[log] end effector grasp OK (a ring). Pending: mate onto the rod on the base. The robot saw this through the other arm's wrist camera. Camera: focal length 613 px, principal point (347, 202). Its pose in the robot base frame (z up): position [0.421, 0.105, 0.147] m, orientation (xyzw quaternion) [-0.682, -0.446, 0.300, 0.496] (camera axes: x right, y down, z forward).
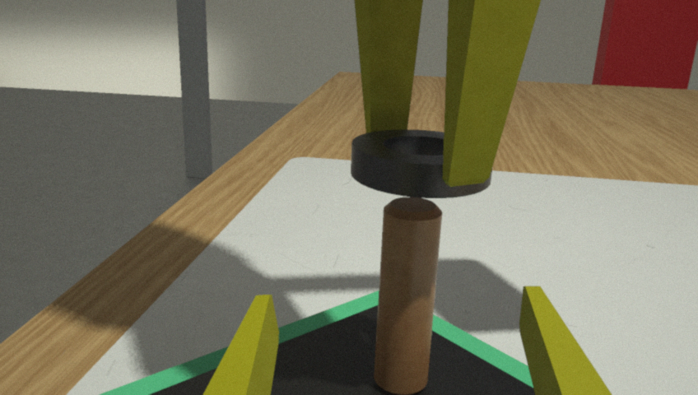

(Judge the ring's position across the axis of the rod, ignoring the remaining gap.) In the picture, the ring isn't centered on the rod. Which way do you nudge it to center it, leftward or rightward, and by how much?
Leftward, 1 mm
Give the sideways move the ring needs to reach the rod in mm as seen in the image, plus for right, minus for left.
-1 mm
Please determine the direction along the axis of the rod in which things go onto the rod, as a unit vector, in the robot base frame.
[0.00, 0.00, -1.00]
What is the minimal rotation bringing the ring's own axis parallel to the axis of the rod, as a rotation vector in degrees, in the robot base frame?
[0, 0, 0]
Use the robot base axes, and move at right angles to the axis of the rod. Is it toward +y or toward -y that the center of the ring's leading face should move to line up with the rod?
-y
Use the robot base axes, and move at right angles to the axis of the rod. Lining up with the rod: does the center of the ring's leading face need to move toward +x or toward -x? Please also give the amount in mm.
0 mm
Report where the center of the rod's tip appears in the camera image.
(413, 204)
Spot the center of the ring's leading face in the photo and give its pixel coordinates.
(419, 176)
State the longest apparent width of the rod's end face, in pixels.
46 px
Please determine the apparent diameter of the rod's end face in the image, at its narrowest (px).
15 px
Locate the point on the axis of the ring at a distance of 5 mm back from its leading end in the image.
(421, 159)
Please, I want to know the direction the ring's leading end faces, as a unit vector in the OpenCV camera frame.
[-0.04, 0.94, 0.33]
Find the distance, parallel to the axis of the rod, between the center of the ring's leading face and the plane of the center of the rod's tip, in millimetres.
9 mm
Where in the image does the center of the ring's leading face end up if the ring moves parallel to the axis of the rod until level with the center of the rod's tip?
(417, 203)
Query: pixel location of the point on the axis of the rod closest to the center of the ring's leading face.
(415, 176)
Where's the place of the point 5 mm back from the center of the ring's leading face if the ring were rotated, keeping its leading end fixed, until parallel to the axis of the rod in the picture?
(421, 159)
